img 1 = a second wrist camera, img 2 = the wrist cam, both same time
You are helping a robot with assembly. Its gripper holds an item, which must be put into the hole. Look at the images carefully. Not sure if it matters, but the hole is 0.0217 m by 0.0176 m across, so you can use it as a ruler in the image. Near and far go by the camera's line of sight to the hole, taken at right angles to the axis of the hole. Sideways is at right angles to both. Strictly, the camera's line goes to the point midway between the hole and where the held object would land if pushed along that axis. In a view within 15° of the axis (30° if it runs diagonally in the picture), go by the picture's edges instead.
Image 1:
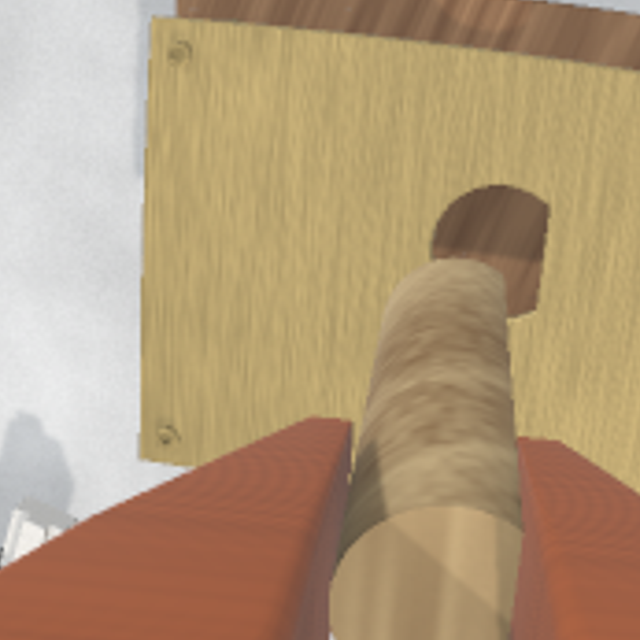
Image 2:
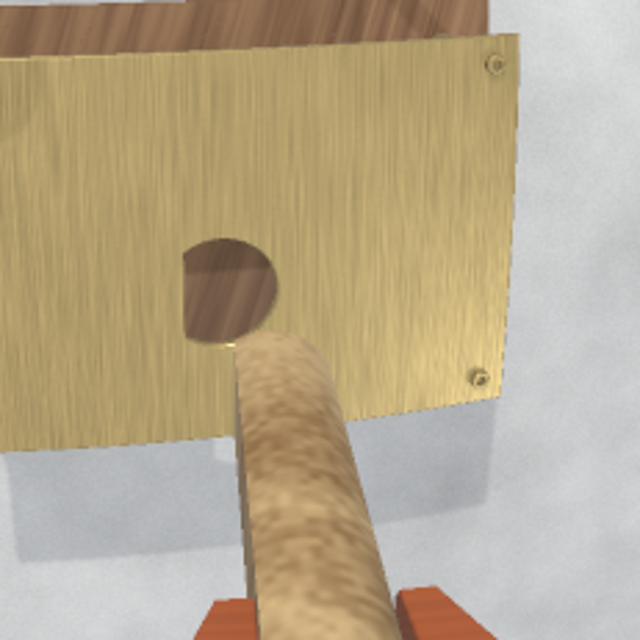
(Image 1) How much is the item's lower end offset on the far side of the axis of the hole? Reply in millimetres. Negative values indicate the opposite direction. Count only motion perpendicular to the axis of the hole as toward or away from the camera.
0

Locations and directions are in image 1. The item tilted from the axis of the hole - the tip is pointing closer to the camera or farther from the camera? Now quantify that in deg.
5.2 deg farther

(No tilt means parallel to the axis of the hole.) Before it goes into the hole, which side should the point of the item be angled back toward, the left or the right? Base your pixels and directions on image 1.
It should be angled back toward the right.
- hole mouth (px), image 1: [499, 253]
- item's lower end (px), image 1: [455, 328]
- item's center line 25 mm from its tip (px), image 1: [452, 394]
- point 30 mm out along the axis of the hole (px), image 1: [467, 311]
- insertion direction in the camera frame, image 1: [0.15, -0.46, 0.87]
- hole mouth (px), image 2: [220, 293]
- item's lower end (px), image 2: [269, 385]
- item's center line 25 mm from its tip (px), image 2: [283, 475]
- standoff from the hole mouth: 38 mm
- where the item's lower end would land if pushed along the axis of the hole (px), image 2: [222, 294]
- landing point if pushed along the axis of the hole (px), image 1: [498, 252]

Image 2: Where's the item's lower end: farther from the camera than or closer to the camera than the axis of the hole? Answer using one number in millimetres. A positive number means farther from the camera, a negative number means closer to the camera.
0
